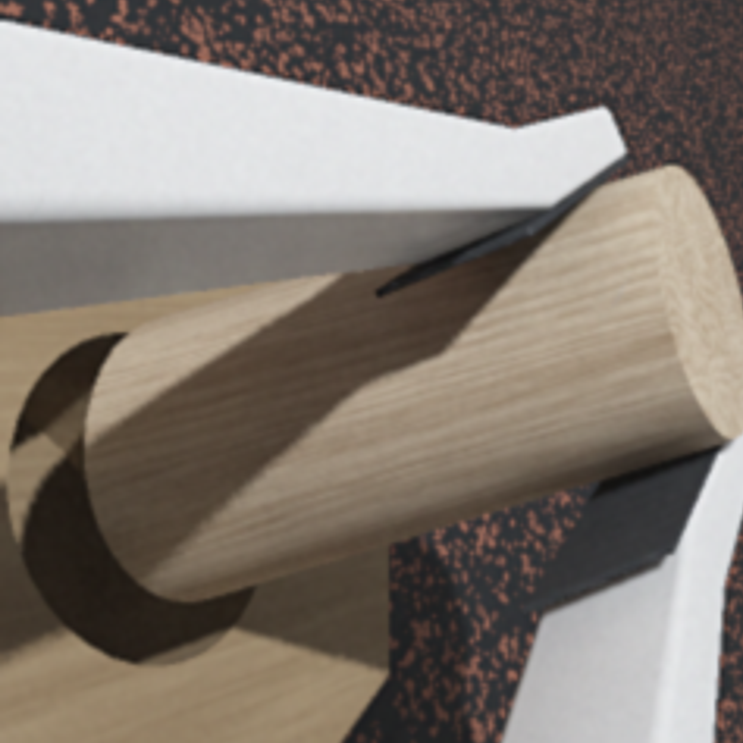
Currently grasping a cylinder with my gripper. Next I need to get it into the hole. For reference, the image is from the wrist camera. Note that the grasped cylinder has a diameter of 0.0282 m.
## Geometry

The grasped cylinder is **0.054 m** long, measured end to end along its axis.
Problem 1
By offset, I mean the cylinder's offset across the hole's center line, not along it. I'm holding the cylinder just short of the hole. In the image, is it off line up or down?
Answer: up
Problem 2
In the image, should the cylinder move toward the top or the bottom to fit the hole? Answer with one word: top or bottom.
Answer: bottom
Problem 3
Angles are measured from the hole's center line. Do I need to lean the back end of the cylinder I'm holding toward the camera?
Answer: Yes.
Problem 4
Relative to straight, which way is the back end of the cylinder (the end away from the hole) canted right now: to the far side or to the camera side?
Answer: Far side
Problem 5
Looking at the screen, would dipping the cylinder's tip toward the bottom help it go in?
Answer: Yes
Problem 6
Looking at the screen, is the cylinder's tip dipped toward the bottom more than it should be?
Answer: No
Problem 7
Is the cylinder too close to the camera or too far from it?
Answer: Too far
